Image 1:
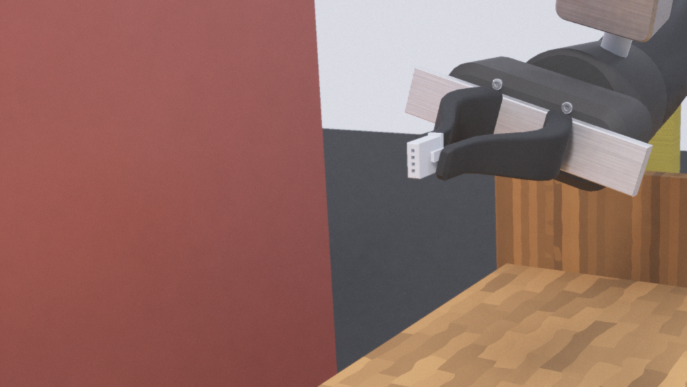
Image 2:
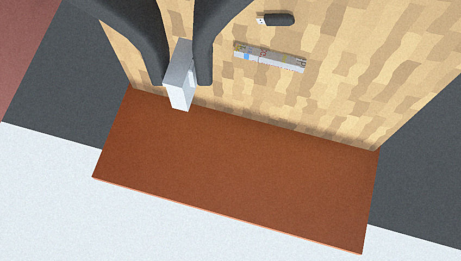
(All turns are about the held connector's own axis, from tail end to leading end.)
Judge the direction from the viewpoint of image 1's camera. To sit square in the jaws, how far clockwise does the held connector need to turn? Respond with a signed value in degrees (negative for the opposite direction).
15
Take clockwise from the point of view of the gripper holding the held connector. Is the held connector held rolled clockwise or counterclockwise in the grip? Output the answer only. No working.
Clockwise
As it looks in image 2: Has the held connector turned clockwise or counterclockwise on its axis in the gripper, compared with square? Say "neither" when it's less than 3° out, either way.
Clockwise
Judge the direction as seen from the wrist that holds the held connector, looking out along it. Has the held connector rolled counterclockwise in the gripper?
No
